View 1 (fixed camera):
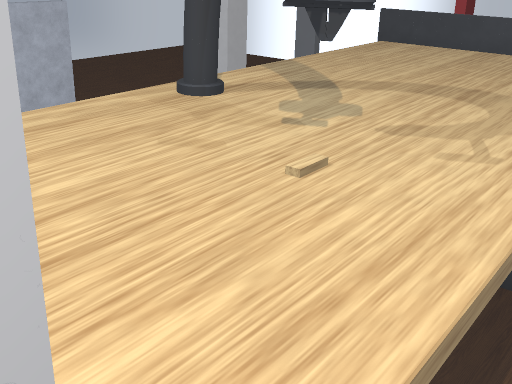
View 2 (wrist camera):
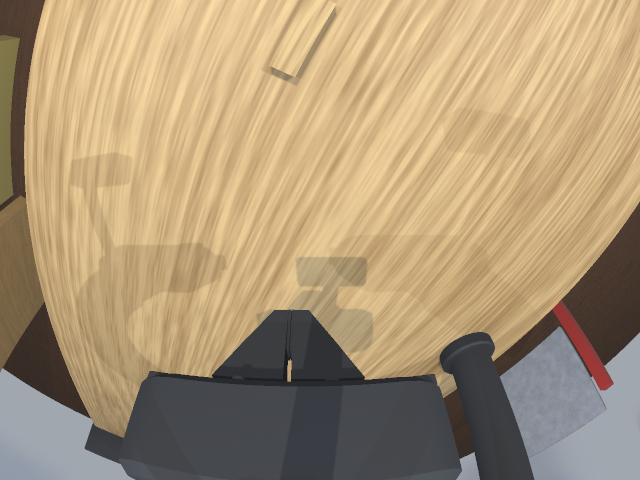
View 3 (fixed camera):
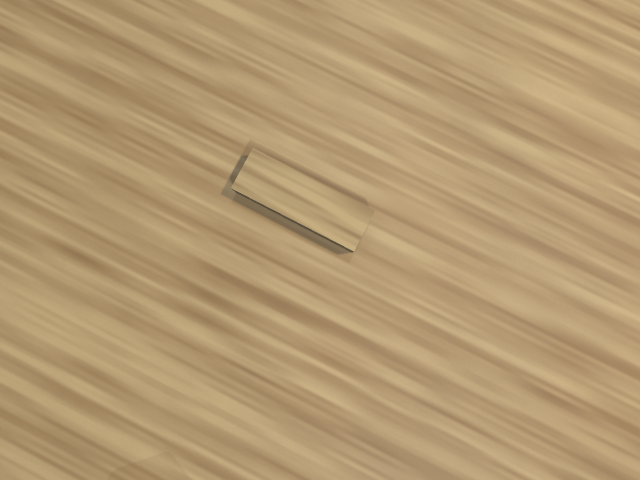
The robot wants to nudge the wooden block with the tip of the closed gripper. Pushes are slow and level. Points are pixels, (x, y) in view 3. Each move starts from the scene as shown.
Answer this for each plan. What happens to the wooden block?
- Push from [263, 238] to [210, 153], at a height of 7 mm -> It slides, and turns clockwise by about 15° (seen from above).
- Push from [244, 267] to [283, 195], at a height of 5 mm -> It slides, and turns clockwise by about 30° (seen from above).
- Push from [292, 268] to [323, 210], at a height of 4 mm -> It slides, and turns counterclockwise by about 35° (seen from above).
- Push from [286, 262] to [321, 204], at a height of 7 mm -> It slides, and turns counterclockwise by about 30° (seen from above).
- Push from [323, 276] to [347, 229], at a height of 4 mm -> It slides, and turns counterclockwise by about 30° (seen from above).
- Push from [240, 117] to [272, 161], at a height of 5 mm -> It slides, and turns counterclockwise by about 15° (seen from above).
